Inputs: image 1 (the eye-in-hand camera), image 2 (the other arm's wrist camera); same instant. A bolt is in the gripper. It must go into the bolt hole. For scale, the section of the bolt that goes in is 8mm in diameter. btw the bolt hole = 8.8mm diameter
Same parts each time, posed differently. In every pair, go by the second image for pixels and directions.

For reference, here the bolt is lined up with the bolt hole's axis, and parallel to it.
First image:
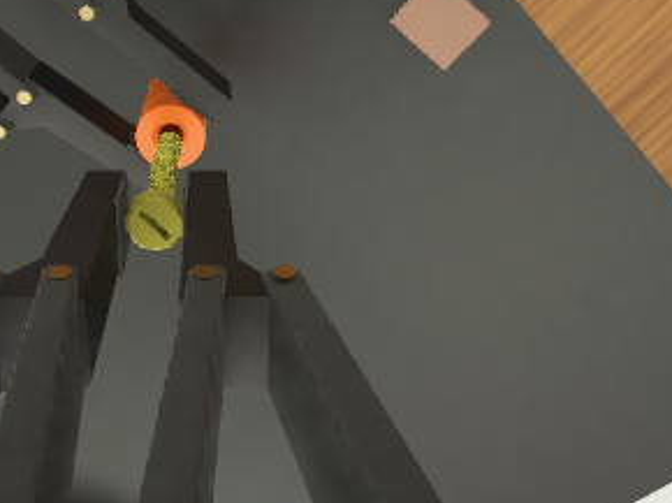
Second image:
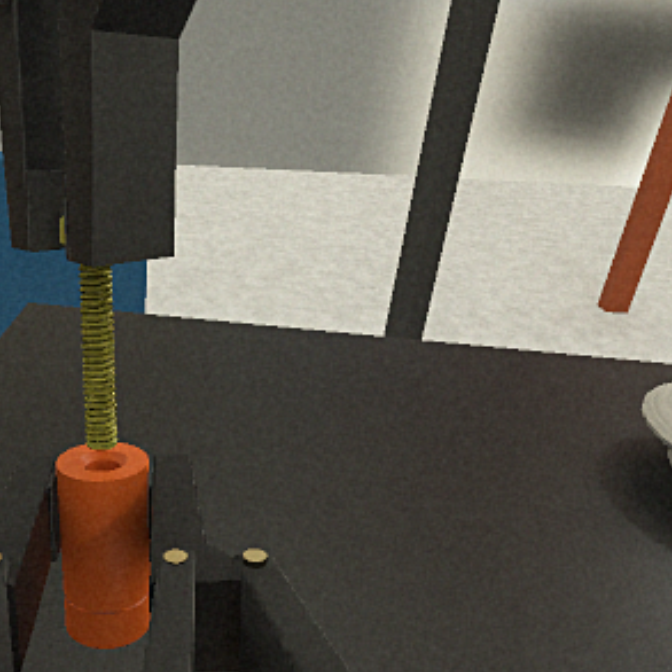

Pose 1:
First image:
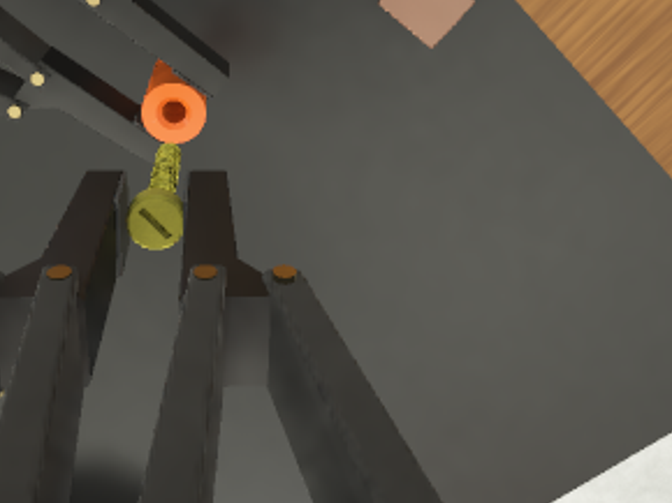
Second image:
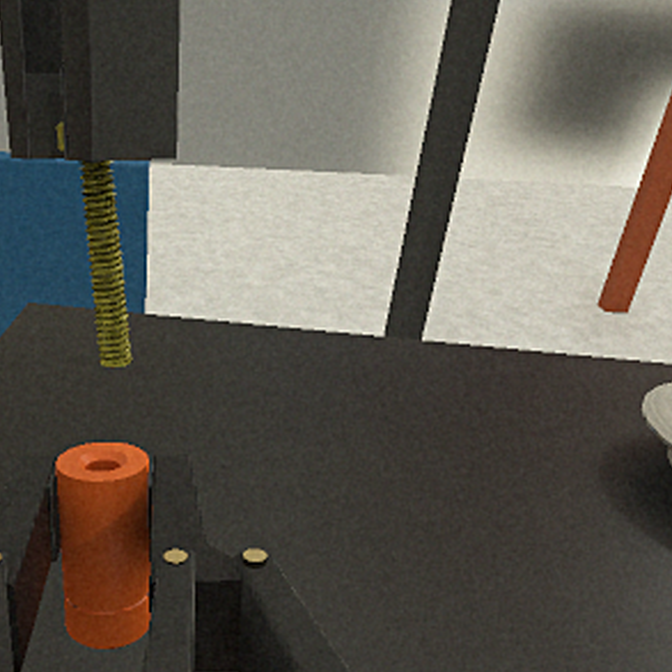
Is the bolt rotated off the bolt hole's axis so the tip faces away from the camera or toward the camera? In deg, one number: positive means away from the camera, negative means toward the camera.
2
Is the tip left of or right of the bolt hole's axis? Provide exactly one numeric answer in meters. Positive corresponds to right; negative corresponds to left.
0.0041
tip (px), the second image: [116, 362]
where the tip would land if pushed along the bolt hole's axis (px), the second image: [118, 455]

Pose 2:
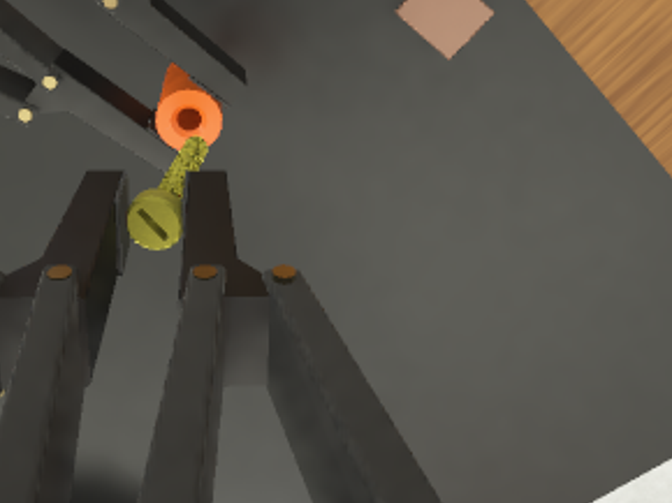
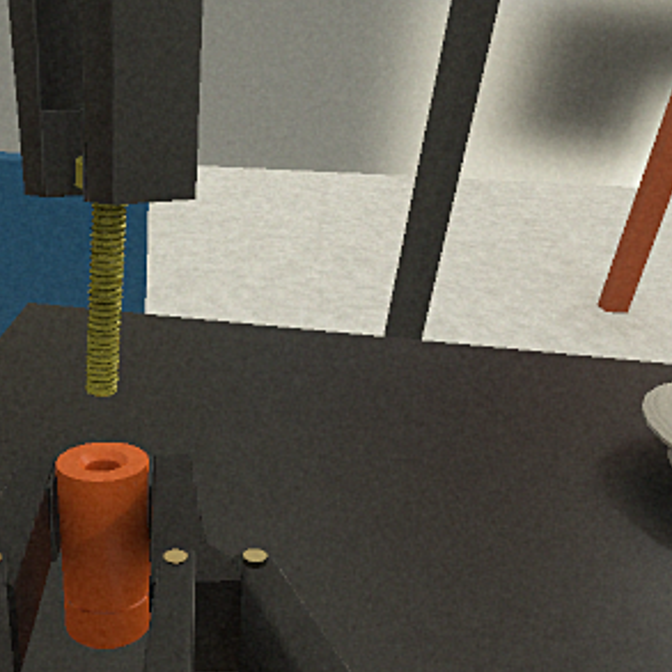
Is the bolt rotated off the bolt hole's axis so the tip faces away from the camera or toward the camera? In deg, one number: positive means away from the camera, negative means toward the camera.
9
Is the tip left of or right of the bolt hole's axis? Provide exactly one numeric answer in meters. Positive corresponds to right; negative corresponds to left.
0.0003
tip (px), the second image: [101, 389]
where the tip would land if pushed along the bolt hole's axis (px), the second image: [103, 453]
